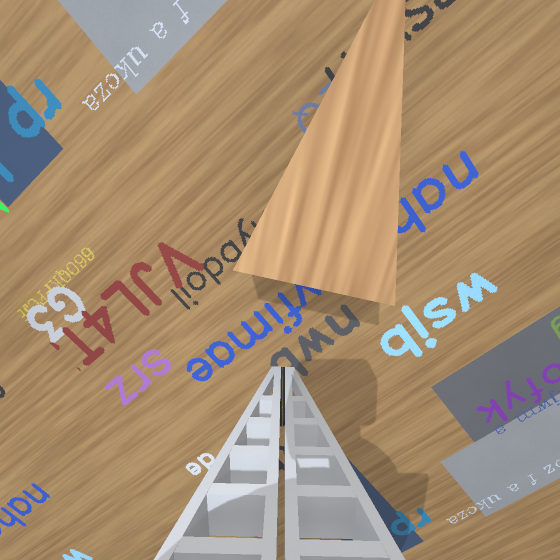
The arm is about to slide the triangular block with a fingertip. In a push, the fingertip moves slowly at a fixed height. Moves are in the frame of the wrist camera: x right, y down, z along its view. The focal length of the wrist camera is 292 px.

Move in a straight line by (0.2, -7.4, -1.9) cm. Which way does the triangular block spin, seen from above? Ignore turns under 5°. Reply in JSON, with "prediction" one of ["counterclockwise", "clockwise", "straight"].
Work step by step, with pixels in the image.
The push goes from (282, 371) to (287, 198).
In the image, it goes mostly up.
The center of mass is at (332, 193).
The push's line passes left of the center of mass.
Pushing up, left of the center of mass, turns it clockwise.
Answer: {"prediction": "clockwise"}

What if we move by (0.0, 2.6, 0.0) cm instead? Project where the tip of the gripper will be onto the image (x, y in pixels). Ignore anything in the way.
(282, 429)
